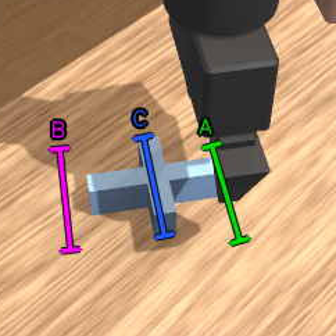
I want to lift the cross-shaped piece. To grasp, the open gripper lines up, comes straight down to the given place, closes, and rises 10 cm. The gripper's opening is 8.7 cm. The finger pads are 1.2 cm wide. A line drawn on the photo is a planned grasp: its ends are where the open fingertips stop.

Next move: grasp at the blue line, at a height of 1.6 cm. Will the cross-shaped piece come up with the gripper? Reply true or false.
true
